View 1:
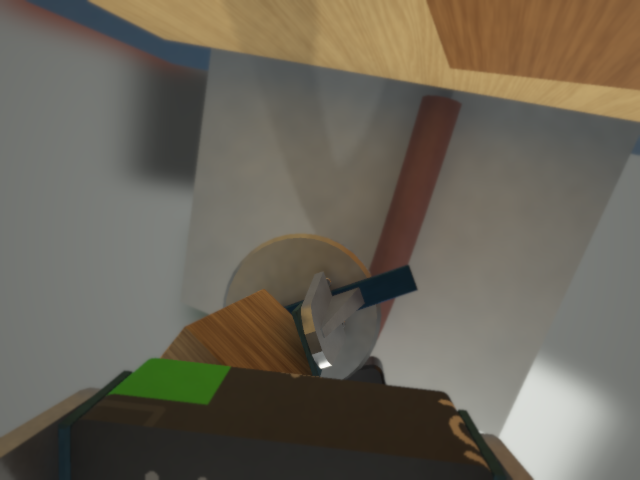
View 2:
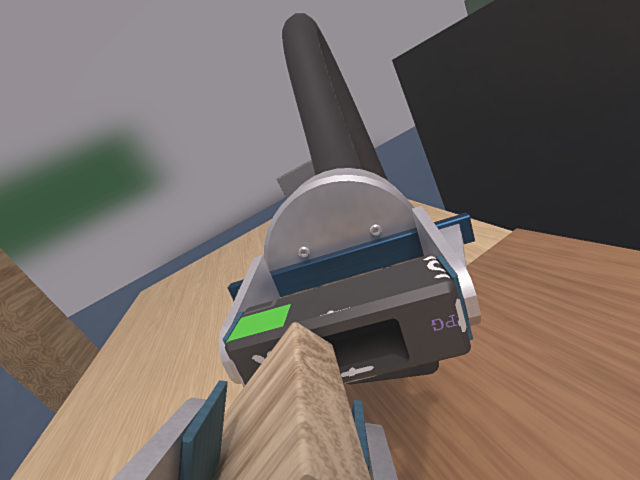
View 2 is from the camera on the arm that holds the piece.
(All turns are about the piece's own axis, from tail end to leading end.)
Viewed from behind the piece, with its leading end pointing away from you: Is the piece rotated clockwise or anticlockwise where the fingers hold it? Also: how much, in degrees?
29° clockwise
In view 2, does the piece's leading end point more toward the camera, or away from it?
Away
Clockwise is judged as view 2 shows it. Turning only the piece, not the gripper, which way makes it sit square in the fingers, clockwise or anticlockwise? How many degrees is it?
29° anticlockwise
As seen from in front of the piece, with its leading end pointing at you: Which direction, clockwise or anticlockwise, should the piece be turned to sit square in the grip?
Clockwise
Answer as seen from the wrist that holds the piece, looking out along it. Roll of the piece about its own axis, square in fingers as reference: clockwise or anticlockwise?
Clockwise
